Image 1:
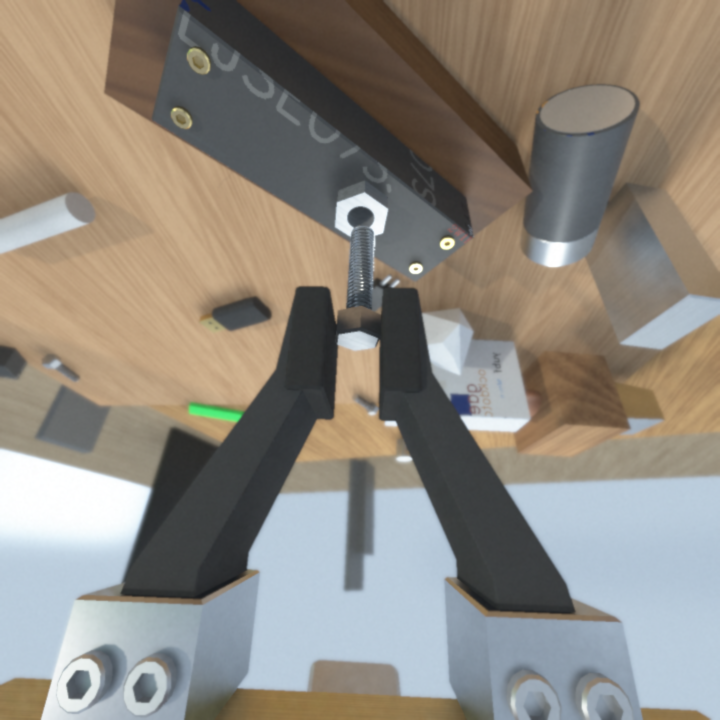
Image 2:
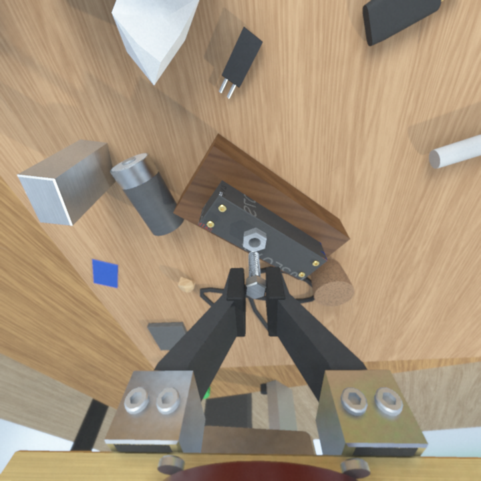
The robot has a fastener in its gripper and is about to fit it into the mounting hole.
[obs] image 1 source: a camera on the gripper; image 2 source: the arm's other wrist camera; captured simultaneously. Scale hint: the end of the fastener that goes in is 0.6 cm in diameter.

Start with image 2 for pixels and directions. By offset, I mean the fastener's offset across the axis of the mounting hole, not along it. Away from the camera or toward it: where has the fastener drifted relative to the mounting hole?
Away from it

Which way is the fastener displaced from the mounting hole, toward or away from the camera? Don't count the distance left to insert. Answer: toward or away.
away

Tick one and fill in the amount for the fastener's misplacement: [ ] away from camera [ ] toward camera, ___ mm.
Away from camera, 2.1 mm

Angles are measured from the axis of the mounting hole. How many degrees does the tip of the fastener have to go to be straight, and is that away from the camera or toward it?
8°, toward the camera

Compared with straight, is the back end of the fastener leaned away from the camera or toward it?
Toward the camera

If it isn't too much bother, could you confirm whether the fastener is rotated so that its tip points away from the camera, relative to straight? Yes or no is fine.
Yes

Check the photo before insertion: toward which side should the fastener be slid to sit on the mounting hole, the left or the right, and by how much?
The right, 0.8 mm

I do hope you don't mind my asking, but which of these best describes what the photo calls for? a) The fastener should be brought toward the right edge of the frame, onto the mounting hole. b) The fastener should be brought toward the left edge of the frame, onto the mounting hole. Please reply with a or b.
a

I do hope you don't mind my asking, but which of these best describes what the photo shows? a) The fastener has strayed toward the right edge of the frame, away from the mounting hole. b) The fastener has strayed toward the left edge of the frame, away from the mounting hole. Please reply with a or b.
b
